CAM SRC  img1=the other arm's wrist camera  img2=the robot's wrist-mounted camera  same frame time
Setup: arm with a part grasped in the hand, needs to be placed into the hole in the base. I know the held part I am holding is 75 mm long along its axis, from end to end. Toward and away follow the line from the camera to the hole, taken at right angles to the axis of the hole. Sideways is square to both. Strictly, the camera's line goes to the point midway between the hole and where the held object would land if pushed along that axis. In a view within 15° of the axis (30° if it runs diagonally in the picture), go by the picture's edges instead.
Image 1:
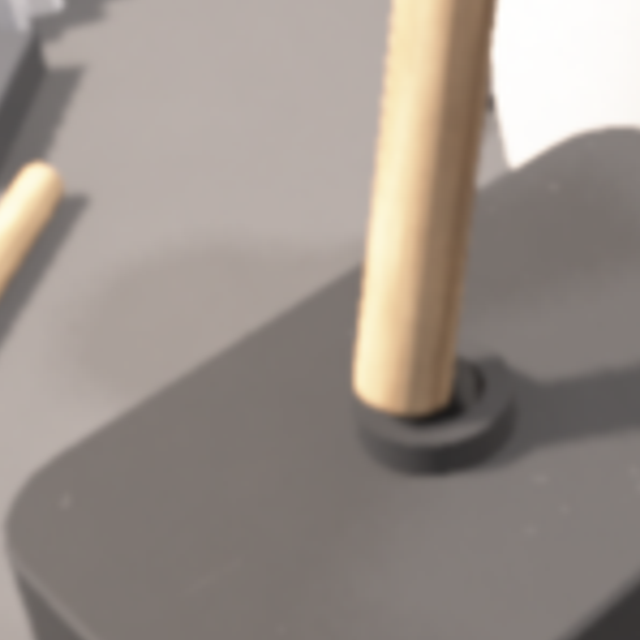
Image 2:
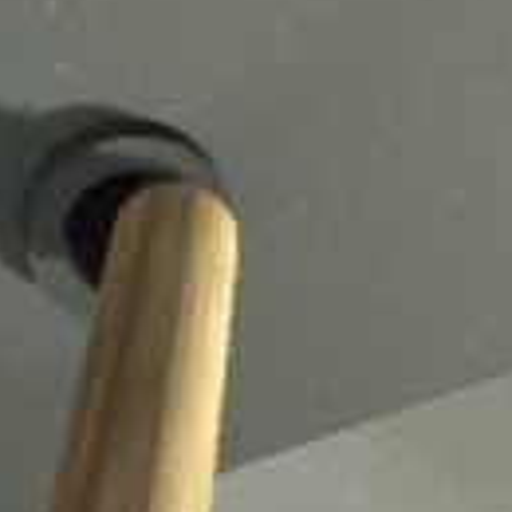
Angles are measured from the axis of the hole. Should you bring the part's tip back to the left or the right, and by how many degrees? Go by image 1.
The right, 13°
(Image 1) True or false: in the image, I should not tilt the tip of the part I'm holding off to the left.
True
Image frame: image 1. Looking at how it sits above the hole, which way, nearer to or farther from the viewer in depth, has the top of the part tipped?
Away from the viewer
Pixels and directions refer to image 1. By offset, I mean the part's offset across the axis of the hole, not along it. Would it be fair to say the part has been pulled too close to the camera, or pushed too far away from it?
pulled
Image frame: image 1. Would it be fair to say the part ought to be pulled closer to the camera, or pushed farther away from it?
pushed
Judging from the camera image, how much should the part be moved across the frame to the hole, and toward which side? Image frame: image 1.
2.3 mm toward the right
